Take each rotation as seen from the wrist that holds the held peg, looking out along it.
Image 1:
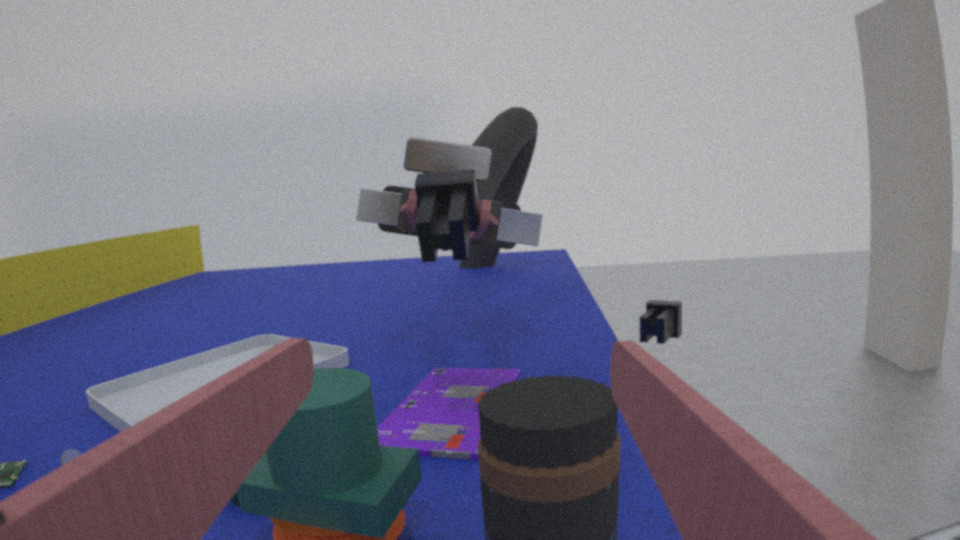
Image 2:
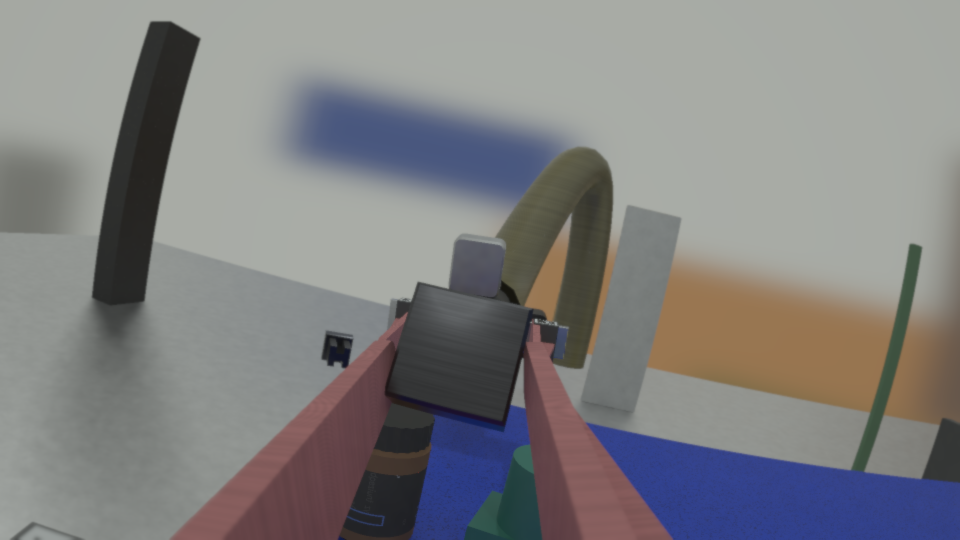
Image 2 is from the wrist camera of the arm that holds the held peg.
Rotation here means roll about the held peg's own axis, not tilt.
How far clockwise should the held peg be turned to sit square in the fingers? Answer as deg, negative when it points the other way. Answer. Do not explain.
-14
